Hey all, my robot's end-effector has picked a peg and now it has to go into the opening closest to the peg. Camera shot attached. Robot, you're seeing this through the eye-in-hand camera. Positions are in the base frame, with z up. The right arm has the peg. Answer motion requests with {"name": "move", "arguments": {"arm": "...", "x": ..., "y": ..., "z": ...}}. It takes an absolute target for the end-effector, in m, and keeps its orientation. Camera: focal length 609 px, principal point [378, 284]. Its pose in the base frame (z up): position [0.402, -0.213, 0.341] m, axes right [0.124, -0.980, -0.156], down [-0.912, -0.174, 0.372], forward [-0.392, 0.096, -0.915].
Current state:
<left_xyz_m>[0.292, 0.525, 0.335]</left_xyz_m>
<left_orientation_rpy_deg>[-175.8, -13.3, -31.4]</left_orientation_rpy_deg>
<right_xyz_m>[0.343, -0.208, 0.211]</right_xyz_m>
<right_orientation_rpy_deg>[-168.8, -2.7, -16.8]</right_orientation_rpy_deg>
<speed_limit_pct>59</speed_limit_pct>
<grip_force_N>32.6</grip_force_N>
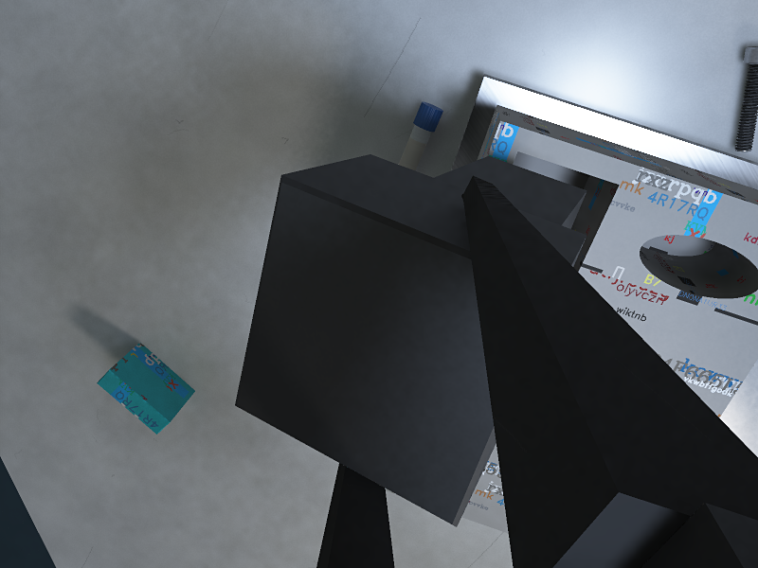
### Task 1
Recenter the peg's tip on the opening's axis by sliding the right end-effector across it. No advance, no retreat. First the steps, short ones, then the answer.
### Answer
Now at [0.343, -0.208, 0.211]
Move by [-0.002, -0.014, 0.000]
x: 0.343 - 0.002 = 0.341
y: -0.208 - 0.014 = -0.222
z: 0.211 + 0.000 = 0.211
Answer: {"name": "move", "arguments": {"arm": "right", "x": 0.341, "y": -0.222, "z": 0.211}}

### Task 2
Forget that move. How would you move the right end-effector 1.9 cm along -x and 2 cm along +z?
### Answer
{"name": "move", "arguments": {"arm": "right", "x": 0.324, "y": -0.208, "z": 0.231}}
